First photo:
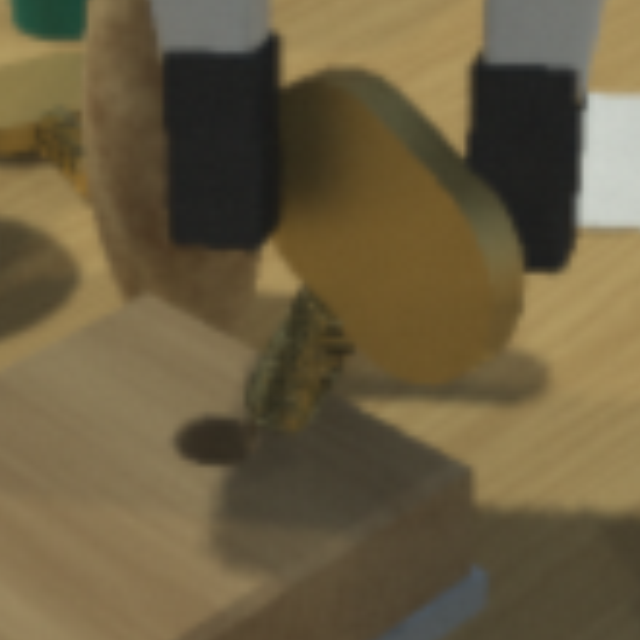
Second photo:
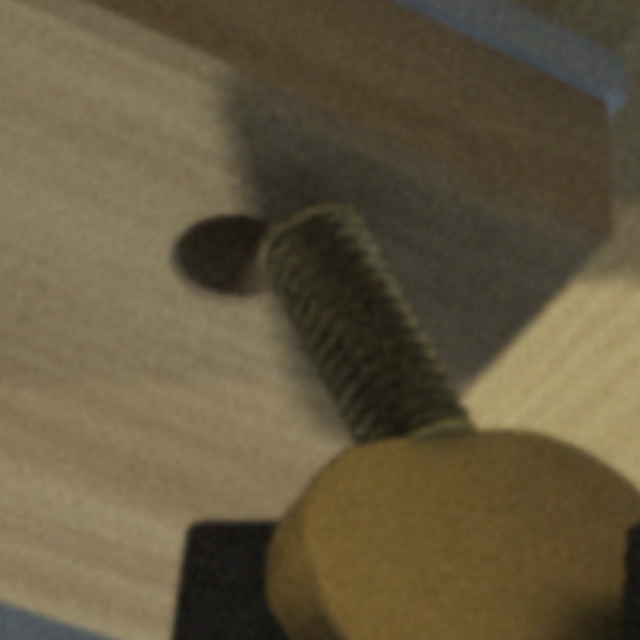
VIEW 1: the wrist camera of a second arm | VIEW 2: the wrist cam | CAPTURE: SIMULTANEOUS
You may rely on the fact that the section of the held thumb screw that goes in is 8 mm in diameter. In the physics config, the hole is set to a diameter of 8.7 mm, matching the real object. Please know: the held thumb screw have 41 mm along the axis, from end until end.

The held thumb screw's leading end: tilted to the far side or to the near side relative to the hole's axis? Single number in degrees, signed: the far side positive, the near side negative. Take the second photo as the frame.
-9

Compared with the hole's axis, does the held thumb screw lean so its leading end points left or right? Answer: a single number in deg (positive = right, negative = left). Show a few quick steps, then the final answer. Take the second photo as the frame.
Leading end at (308, 237)
30 mm back along its center line: (500, 596)
If it were straight, that would be at (285, 590)
The difference has a component of 220.3 px right
At about 15.9 px/mm, that's 220.3 / 15.9 = 13.9 mm
Its back end leans asin(13.9 / 30) = 28° that way, so its leading end points left
Final answer: -28

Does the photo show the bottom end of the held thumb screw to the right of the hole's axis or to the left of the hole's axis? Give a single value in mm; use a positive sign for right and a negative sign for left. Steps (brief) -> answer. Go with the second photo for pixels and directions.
Leading end at (308, 237), hole at (237, 261)
Gap along the axis ≈ 1.9 mm
Pushed straight in, it lands at (310, 217)
Its miss has a component of 69.2 px right
Scale that way ≈ 14.15 px/mm
Offset = 69.2 / 14.15 = 4.9 mm
Final answer: 4.9

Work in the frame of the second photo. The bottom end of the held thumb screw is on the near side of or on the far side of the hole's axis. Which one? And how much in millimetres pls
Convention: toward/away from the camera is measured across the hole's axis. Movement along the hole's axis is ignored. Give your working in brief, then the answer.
The second photo: leading end at (308, 237), hole at (237, 261)
The first photo: leading end at (277, 404), hole at (217, 438)
Let g be the gap along the axis, d the offset away from the second photo's camera, and s the offset to the right in the second photo
s ≈ 4.9 mm
In the second photo it looks -2.1 mm out along the axis: 0.73 g + 0.68 d - 0.01 s = -2.1
In the first photo it looks 3.0 mm out along the axis: 0.81 g - 0.53 d - 0.25 s = 3.0
Solving: g = 1.9 mm, d = -5.1 mm
Final answer: 5.1 mm to the near side

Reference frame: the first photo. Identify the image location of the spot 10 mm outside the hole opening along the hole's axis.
(210, 359)

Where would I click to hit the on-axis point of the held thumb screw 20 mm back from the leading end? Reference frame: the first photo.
(344, 289)

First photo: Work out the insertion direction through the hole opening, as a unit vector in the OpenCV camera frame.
[0.10, 0.79, 0.61]

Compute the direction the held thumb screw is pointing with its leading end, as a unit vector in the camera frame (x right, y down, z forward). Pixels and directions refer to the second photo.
[-0.44, -0.78, 0.45]

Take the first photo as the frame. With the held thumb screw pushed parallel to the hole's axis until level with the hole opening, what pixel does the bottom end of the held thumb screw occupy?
(277, 419)

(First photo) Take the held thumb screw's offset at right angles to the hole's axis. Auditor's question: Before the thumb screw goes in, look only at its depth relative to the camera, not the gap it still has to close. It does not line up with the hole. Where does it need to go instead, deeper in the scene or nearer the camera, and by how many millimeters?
Nearer the camera, 2.6 mm
